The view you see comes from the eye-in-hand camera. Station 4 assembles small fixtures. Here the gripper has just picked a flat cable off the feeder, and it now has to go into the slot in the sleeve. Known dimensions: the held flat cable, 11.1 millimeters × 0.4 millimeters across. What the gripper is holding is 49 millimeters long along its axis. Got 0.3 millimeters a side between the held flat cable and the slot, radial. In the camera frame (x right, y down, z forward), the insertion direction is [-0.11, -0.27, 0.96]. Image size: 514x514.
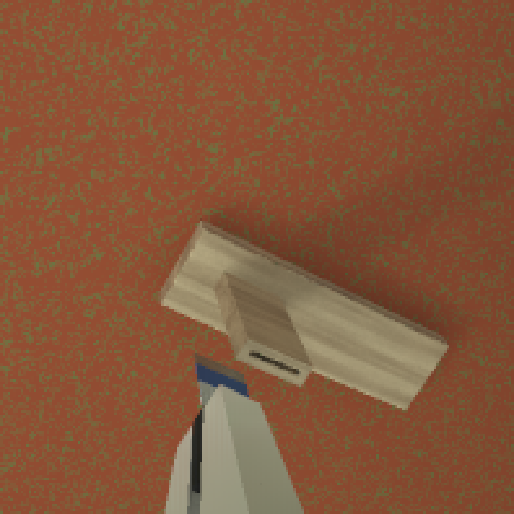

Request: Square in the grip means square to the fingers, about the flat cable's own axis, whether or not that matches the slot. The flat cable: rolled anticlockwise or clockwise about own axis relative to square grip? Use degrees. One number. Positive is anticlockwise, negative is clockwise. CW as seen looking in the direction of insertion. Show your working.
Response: Across its tip, its midline runs from (194, 353) to (242, 374)
Square in the fingers, that would run from (194, 353) to (242, 374)
So it's rolled about 0°
Answer: 0
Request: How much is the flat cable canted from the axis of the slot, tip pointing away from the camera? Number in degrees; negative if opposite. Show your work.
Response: Tip at (218, 364)
10 mm back along its center line: (224, 391)
If it were straight, that would be at (225, 390)
The difference has a component of 1.2 px further from the camera
At about 4.52 px/mm, that's 1.2 / 4.52 = 0.3 mm
Its back end leans asin(0.3 / 10) = 2° that way, so its tip points nearer to the camera
Answer: -2
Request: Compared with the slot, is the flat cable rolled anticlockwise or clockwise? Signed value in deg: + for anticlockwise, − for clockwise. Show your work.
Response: Across its tip, its midline runs from (194, 353) to (242, 374)
Matched to the slot, that would run from (194, 353) to (242, 374)
So it's rolled about 0°
Answer: 0
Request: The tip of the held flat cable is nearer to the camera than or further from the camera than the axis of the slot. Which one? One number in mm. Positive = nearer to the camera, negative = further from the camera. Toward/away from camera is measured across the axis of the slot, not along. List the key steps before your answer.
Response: Tip at (218, 364), slot at (275, 363)
Gap along the axis ≈ 4.4 mm
Pushed straight in, it lands at (215, 353)
Its miss has a component of 28.1 px nearer to the camera
Scale that way ≈ 4.22 px/mm
Offset = 28.1 / 4.22 = 6.7 mm
Answer: 6.7
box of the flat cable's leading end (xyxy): [193, 352, 243, 375]
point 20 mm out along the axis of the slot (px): (295, 415)
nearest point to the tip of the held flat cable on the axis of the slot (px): (279, 374)
